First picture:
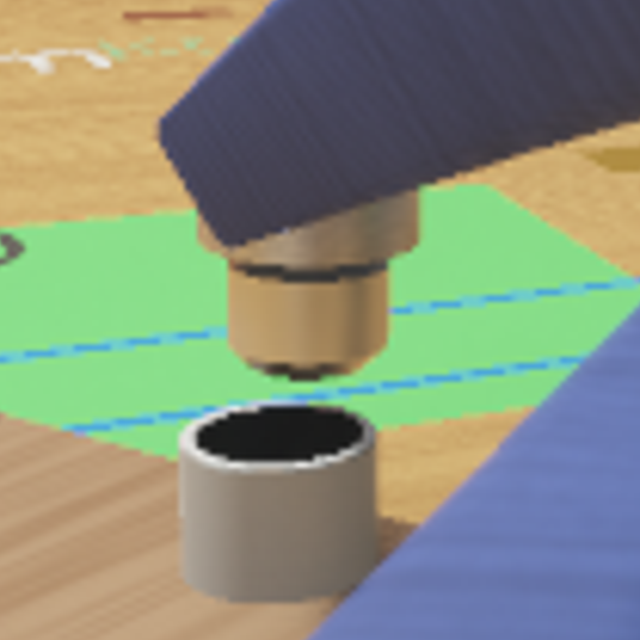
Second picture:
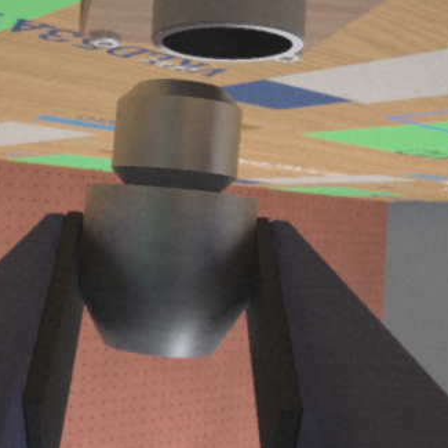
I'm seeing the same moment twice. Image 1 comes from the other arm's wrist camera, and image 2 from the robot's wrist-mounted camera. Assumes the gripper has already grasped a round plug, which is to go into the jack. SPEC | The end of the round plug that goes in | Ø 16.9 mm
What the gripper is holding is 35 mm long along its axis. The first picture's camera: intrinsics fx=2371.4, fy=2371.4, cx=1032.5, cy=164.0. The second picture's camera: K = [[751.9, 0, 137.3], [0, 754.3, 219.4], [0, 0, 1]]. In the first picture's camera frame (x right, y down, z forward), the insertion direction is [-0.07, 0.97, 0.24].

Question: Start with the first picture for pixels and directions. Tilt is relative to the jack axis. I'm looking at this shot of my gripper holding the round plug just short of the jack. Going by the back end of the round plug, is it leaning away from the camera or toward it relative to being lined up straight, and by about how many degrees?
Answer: Away from the camera, 2°
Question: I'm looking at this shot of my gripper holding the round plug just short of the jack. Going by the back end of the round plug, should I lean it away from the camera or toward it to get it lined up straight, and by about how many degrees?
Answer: Toward the camera, 2°
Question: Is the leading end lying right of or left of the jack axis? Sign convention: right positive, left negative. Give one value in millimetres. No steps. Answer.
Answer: 3.0
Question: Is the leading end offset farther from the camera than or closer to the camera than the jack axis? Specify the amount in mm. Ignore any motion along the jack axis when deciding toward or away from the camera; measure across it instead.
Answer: Farther, 4.9 mm
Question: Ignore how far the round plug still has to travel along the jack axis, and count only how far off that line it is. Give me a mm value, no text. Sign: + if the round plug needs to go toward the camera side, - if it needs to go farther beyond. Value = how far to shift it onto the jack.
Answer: 4.9
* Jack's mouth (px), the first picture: [279, 434]
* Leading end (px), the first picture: [308, 364]
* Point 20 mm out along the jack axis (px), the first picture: [278, 255]
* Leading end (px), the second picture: [181, 88]
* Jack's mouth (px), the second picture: [226, 44]
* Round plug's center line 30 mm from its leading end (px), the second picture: [161, 312]
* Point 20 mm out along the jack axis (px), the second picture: [219, 194]
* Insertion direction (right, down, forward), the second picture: [0.05, -1.00, 0.01]
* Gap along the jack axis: 6.1 mm
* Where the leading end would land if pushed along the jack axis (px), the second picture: [183, 42]
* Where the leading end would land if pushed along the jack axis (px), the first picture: [308, 417]
